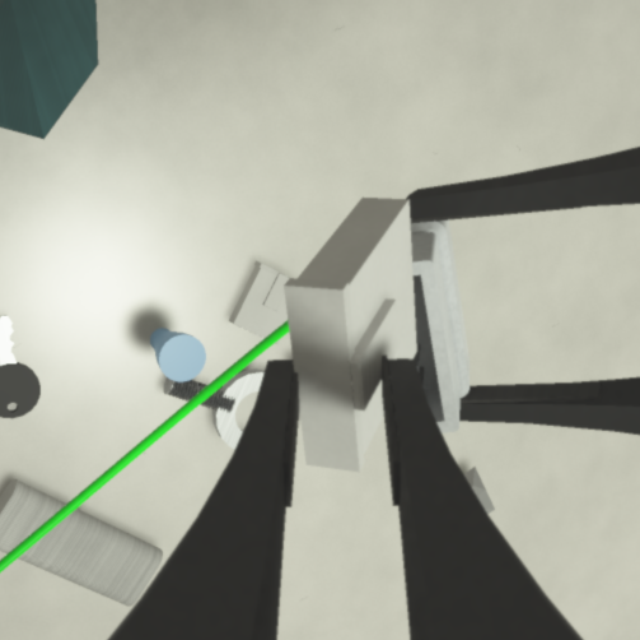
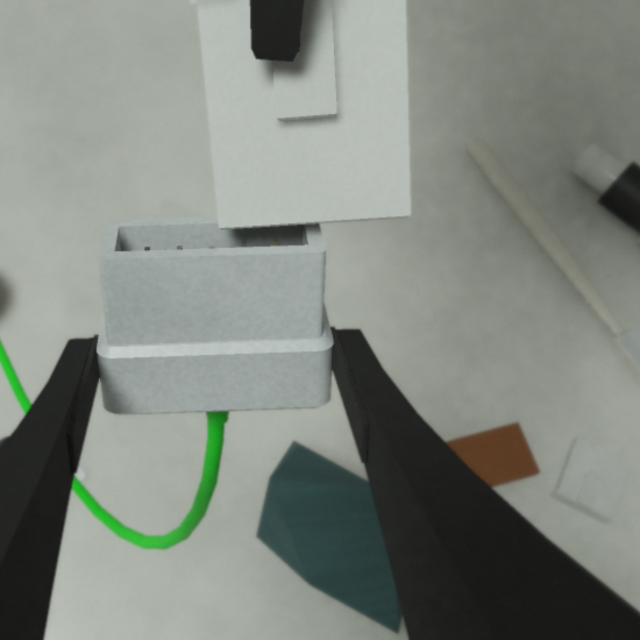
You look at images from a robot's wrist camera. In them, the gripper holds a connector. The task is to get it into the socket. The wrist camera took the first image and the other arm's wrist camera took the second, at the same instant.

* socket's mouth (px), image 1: (409, 353)
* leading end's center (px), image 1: (391, 276)
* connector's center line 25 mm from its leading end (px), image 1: (335, 364)
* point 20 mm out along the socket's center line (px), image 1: (400, 417)
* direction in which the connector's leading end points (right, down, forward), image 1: [0.32, -0.50, 0.80]
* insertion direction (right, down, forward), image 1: [0.12, -0.43, 0.89]
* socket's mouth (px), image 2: (211, 235)
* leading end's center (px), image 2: (314, 218)
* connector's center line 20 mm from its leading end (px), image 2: (304, 57)
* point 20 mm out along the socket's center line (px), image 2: (206, 82)
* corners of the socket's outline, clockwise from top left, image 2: (118, 226), (303, 220), (308, 245), (114, 251)
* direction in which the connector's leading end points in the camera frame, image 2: [0.09, 0.94, 0.34]
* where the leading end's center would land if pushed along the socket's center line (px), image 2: (313, 230)
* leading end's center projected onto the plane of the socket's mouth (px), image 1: (392, 271)
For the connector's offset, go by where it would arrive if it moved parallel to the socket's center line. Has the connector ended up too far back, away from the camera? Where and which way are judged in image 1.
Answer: No
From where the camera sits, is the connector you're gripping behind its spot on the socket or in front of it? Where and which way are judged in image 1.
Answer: In front
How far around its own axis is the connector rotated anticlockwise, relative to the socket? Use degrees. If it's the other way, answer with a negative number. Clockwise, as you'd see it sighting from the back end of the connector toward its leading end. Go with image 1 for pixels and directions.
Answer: -7
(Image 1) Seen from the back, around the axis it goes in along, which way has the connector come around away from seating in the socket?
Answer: Clockwise
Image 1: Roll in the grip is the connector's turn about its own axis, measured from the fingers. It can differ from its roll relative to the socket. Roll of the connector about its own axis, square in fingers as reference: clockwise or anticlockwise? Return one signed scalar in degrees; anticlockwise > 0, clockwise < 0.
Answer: 5
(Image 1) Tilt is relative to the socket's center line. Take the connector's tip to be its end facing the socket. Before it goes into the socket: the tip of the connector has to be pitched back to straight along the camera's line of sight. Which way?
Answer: Away from the lens
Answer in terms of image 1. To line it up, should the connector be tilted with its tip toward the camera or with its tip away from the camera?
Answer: Tilt it 8° with its tip away from the camera.
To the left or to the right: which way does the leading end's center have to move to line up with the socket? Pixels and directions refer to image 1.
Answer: right
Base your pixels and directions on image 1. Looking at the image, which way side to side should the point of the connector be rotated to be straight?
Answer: Left
